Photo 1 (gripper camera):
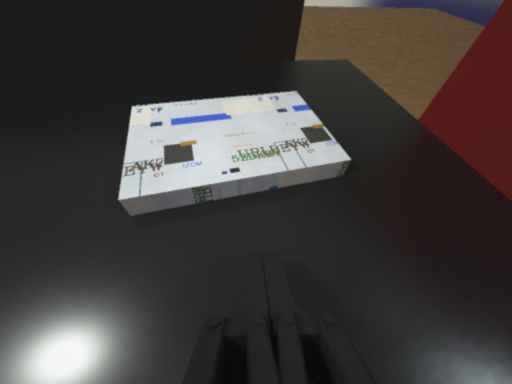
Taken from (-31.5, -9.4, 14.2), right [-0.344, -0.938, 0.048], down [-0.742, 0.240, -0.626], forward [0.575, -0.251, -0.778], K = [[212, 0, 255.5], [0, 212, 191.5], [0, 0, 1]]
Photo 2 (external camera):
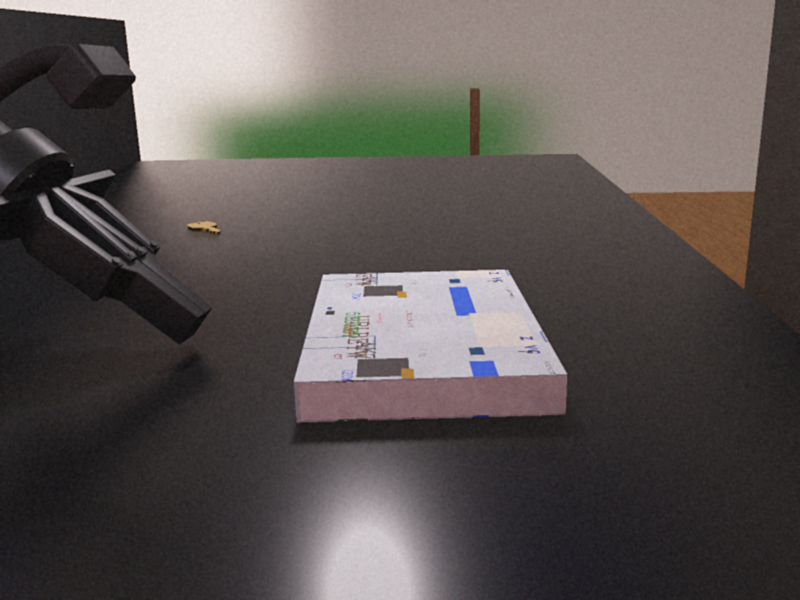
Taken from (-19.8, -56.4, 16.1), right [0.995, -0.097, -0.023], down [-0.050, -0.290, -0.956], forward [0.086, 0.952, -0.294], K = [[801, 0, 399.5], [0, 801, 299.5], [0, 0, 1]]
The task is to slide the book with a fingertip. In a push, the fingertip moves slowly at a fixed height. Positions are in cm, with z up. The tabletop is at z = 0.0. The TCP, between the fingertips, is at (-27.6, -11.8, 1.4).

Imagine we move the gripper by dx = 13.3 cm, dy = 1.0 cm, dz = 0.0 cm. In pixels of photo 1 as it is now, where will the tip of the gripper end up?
(200, 138)

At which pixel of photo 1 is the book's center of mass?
(232, 139)

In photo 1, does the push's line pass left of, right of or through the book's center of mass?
Left of it

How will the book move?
It slides, and turns clockwise by about 30° (seen from above).

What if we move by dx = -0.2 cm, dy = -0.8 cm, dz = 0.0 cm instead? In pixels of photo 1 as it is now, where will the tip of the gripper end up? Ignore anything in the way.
(274, 266)

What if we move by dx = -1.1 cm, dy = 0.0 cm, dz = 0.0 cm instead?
(267, 285)
